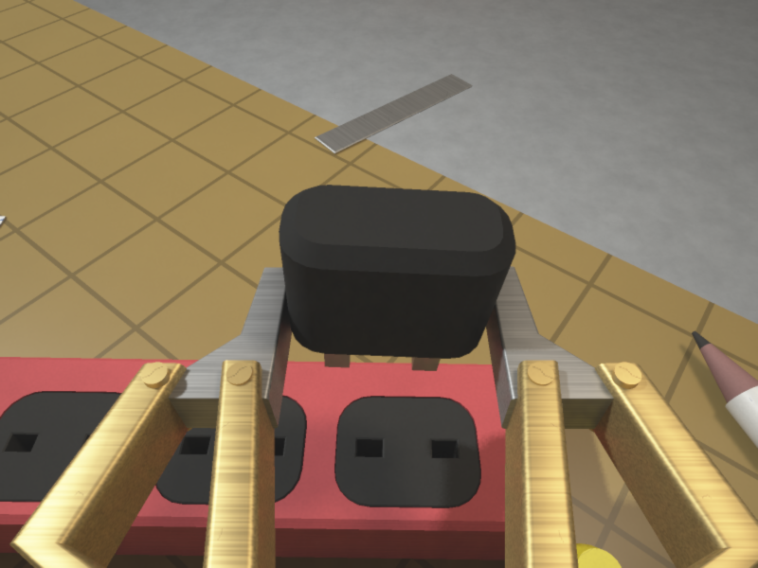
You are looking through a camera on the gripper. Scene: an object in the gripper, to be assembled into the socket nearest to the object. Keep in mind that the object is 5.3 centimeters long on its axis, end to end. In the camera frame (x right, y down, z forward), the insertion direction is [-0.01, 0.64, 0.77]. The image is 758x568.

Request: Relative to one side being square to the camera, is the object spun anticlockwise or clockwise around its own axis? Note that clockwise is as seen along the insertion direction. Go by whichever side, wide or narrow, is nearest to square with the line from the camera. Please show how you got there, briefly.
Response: Across its tip, its midline runs from (325, 360) to (435, 365)
Square to the camera, that would run from (325, 355) to (435, 370)
So it's rolled about 6° anticlockwise
So: Anticlockwise
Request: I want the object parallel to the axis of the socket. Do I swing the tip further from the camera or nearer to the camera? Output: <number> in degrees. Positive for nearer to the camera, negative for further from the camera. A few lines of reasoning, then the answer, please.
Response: Tip at (380, 363)
50 mm back along its center line: (398, 228)
If it were straight, that would be at (384, 219)
The difference has a component of 7.6 px nearer to the camera
At about 3.83 px/mm, that's 7.6 / 3.83 = 2.0 mm
Its top leans asin(2.0 / 50) = 2° that way, so its tip points further from the camera
So: 2
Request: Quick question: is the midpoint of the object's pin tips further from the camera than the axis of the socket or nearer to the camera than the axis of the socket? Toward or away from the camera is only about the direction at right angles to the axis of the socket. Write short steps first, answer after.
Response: Tip at (380, 363), socket at (407, 448)
Gap along the axis ≈ 32.9 mm
Pushed straight in, it lands at (379, 420)
Its miss has a component of 25.4 px further from the camera
Scale that way ≈ 3.18 px/mm
Offset = 25.4 / 3.18 = 8.0 mm
So: Further
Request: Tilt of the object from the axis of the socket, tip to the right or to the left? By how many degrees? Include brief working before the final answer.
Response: Tip at (380, 363)
50 mm back along its center line: (398, 228)
If it were straight, that would be at (384, 219)
The difference has a component of 14.1 px to the right
At about 5.5 px/mm, that's 14.1 / 5.5 = 2.6 mm
Its top leans asin(2.6 / 50) = 3° that way, so its tip points to the left
So: 3° left
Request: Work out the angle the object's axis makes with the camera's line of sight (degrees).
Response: 29
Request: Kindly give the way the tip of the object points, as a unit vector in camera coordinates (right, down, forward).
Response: [-0.06, 0.60, 0.80]
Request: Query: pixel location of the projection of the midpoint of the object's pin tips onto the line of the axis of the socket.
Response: (414, 394)
